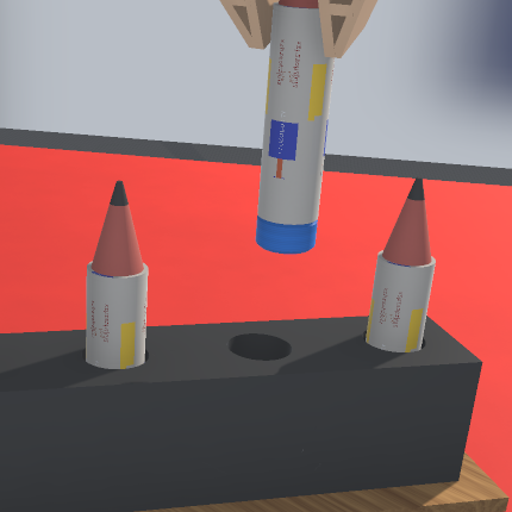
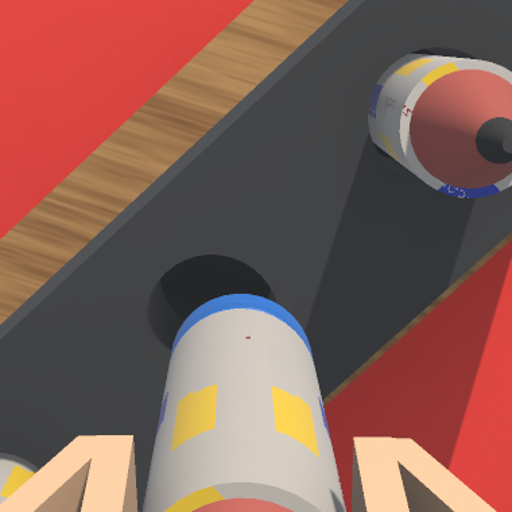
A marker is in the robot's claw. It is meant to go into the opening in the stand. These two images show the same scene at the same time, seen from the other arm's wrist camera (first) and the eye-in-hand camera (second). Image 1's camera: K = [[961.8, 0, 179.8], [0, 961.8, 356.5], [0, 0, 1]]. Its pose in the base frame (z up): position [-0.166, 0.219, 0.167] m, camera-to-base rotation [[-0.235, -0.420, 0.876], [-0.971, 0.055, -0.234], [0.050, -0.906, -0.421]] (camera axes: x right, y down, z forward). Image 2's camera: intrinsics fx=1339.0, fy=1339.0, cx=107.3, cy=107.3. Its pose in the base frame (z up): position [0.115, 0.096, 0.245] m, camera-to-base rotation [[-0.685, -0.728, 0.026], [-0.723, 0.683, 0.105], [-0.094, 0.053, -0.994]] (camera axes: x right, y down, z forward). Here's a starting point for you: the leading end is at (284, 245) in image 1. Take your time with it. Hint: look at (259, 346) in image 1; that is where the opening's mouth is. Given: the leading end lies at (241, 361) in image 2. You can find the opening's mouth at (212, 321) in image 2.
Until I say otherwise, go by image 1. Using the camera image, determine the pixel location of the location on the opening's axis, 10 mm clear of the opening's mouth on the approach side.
(262, 316)

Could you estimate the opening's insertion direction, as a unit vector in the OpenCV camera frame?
[-0.05, 0.91, 0.42]

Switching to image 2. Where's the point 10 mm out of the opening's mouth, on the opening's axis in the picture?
(211, 336)

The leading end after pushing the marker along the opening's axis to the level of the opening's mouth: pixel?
(240, 307)

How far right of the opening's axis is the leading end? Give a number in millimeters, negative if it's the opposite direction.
4

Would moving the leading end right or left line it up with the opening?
left

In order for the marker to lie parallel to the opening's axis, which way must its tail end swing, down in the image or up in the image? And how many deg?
up, 1°

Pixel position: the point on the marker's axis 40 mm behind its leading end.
(243, 474)

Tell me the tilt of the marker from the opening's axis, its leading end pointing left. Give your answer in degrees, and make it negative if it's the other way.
0

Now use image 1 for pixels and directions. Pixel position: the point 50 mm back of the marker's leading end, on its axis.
(301, 67)

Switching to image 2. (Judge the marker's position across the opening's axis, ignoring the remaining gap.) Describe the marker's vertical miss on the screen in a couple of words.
Too far up

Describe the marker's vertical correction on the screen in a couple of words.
Move it down

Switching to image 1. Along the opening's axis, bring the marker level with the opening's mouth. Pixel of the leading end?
(274, 347)
